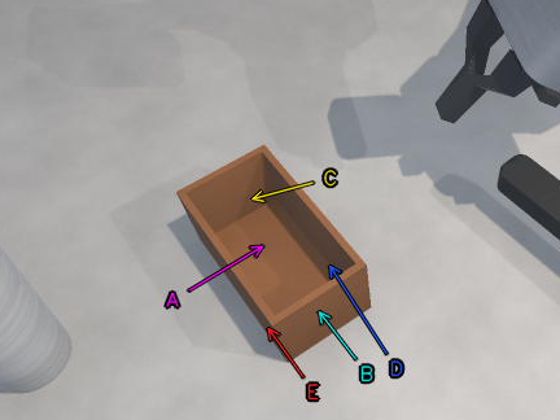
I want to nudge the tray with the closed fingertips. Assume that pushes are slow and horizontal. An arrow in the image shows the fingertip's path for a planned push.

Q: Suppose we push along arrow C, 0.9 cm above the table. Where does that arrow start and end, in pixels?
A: From [312, 182] to [252, 198]

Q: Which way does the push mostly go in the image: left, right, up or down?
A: left

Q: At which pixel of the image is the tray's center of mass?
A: [277, 255]

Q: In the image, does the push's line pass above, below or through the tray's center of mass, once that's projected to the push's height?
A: Above it

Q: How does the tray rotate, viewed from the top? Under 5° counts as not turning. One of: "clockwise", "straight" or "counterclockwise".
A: counterclockwise
